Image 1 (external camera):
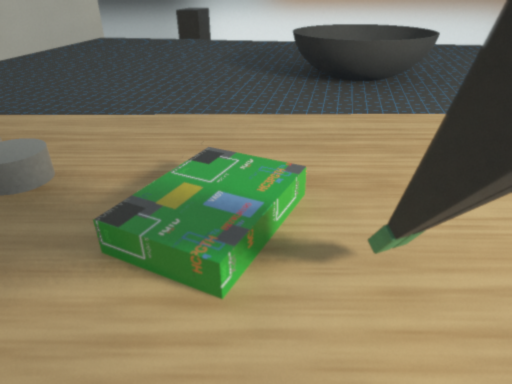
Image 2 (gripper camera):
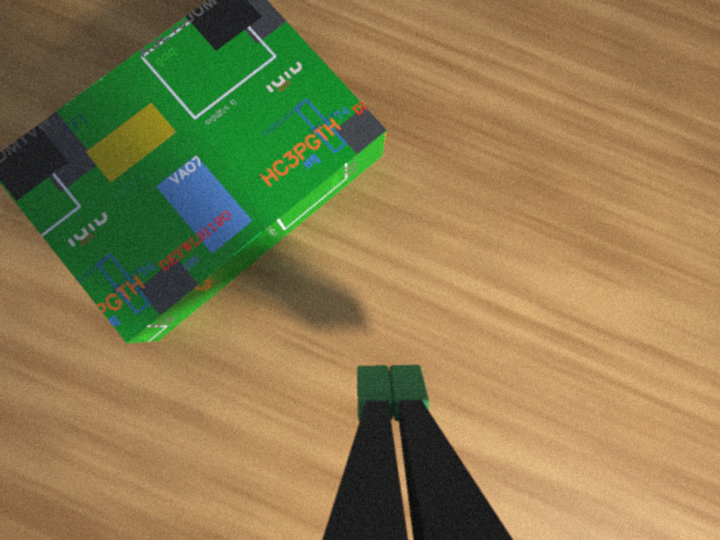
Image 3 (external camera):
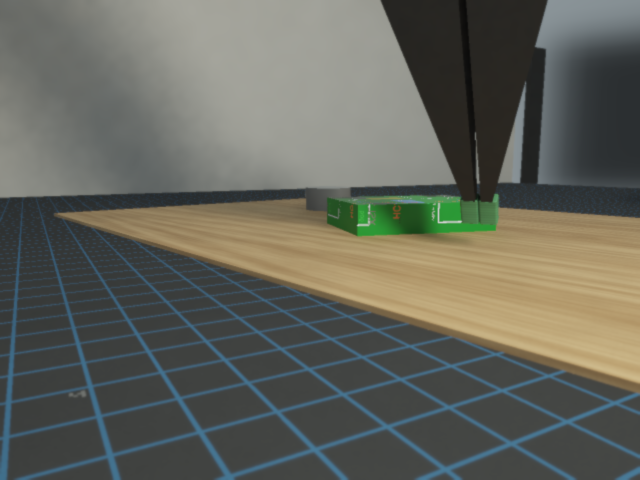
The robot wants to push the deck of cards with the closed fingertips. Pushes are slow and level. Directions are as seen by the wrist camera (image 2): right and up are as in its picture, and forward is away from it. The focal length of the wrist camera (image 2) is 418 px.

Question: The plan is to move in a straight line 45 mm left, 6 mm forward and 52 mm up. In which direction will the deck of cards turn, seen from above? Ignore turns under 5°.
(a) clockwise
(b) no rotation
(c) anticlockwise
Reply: b
